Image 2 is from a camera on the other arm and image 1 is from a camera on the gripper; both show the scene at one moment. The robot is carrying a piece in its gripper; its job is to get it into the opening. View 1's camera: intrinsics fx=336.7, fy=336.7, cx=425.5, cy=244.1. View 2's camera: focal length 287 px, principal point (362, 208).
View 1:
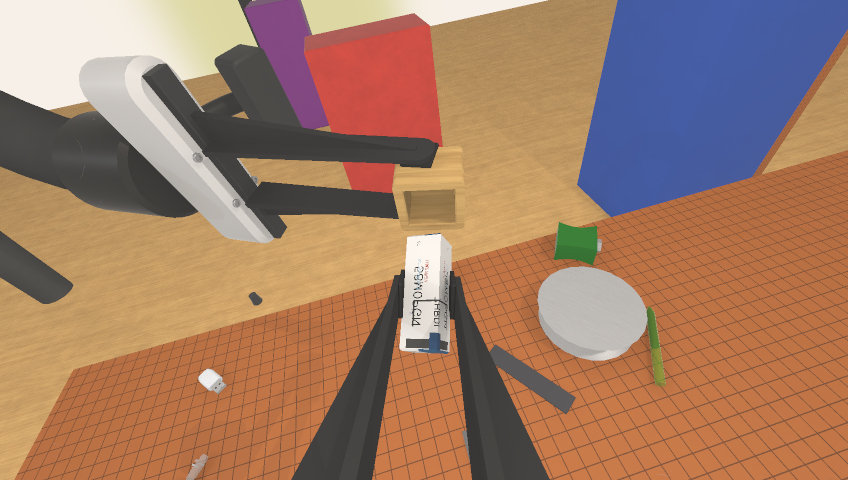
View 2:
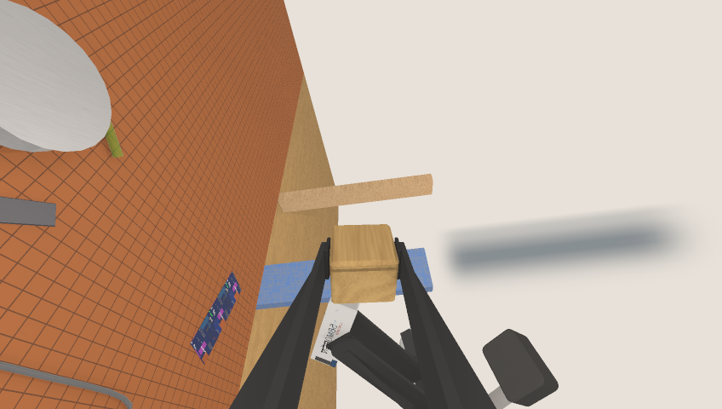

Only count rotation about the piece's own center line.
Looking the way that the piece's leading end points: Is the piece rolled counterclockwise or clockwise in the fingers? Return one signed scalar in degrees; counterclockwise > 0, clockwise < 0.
21
